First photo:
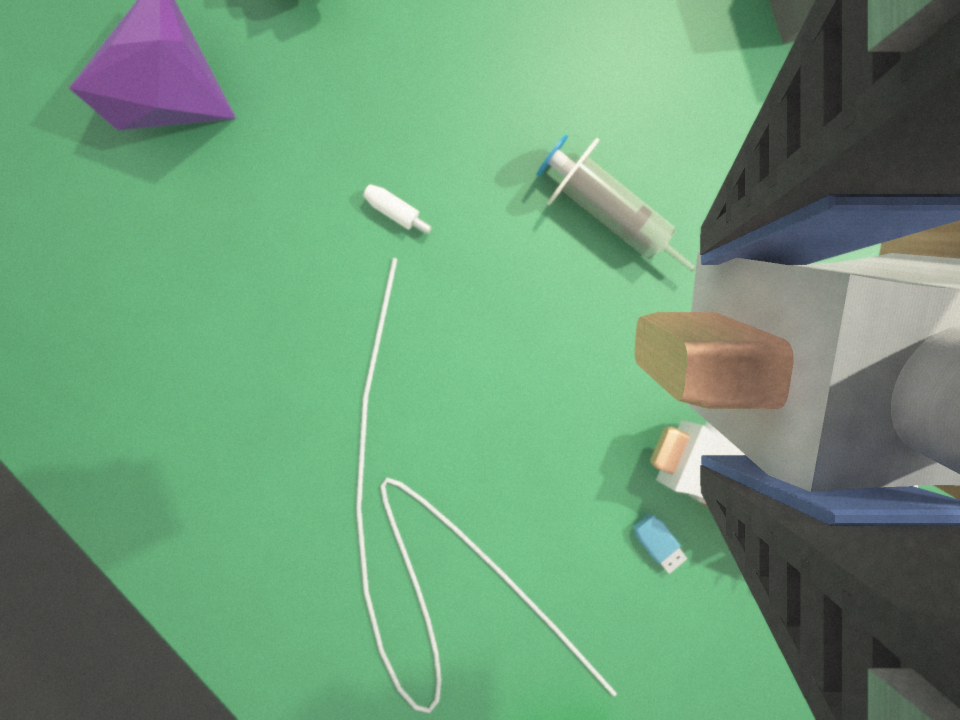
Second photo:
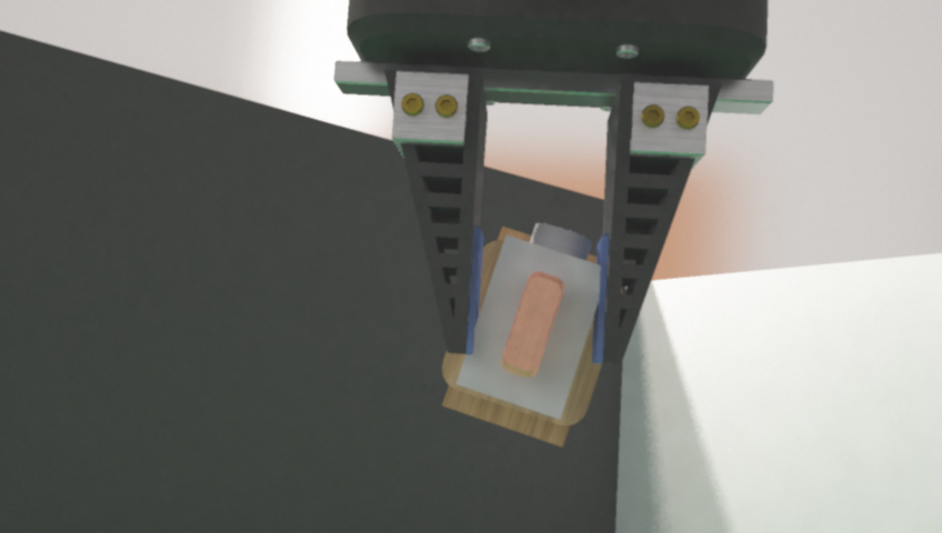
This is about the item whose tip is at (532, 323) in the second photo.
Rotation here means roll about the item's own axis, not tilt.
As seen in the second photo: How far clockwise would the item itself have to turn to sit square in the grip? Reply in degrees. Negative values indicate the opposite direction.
-15
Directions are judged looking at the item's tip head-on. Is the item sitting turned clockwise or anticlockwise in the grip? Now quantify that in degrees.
clockwise, 15°
